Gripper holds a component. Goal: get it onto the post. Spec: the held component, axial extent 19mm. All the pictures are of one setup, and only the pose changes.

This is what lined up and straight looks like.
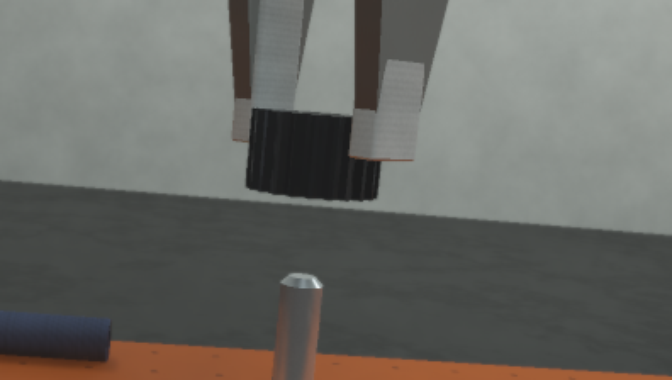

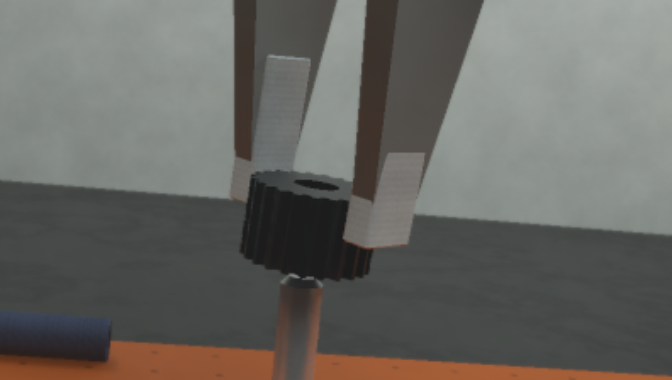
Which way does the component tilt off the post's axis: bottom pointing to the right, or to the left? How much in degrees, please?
4° left
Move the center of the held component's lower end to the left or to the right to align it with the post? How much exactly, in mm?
0 mm
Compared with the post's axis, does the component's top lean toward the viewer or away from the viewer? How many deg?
5° toward
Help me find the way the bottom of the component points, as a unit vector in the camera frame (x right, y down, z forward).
[-0.13, 0.96, 0.25]

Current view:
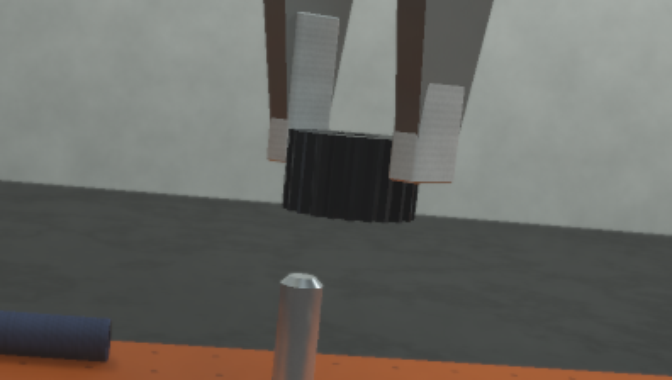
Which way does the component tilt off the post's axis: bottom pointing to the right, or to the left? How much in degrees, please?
0°
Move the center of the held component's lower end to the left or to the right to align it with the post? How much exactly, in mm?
9 mm left
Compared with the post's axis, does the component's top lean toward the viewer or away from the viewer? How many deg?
0°
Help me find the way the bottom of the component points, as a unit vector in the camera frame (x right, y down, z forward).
[-0.08, 0.98, 0.16]

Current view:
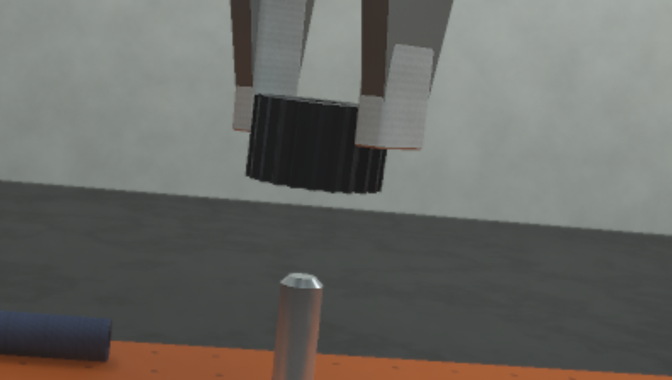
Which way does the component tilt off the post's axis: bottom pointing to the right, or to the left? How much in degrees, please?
2° left
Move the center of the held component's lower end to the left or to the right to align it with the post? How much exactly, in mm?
0 mm
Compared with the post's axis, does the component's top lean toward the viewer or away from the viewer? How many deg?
2° toward
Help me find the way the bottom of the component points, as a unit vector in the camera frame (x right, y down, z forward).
[-0.10, 0.98, 0.19]

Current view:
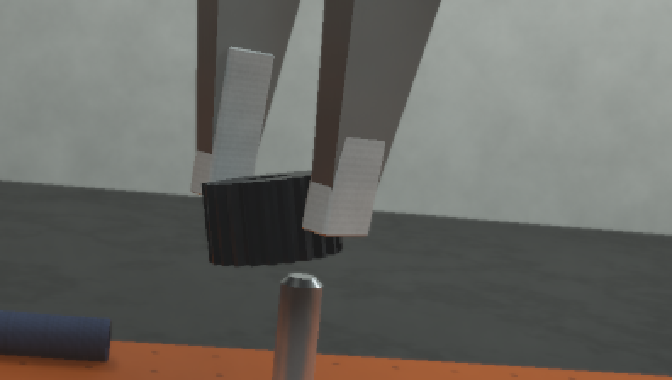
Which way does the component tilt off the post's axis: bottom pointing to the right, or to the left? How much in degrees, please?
11° right
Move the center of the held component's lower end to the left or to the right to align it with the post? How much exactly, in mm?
7 mm right
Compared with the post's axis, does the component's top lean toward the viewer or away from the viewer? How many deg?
2° away
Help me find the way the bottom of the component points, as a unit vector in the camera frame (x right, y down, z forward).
[0.10, 0.99, 0.10]

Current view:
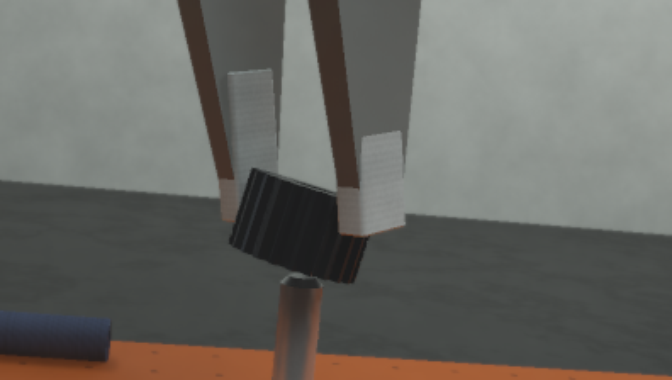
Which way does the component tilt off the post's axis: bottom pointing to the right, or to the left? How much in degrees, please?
12° left
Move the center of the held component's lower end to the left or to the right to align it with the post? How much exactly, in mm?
3 mm right
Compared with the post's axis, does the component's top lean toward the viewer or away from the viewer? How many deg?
3° away
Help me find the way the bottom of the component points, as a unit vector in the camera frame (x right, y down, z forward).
[-0.30, 0.95, 0.12]

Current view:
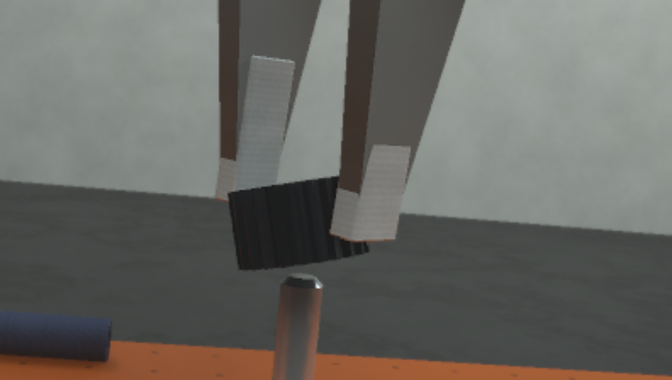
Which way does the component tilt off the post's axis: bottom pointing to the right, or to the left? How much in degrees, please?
14° right
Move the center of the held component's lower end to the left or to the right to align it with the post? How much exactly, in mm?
0 mm
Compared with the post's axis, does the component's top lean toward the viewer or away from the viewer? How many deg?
6° away
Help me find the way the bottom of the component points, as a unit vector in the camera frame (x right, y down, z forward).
[0.15, 0.99, 0.03]

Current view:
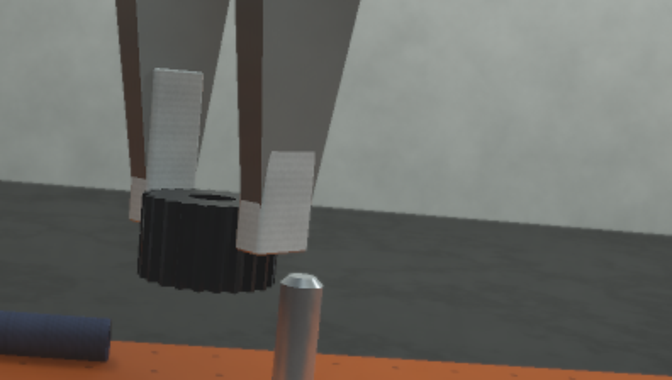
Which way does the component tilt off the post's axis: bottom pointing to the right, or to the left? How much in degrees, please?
0°
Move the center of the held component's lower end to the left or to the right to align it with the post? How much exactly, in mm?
23 mm right
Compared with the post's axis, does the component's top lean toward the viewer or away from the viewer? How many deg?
0°
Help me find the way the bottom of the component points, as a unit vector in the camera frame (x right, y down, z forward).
[-0.08, 0.98, 0.16]
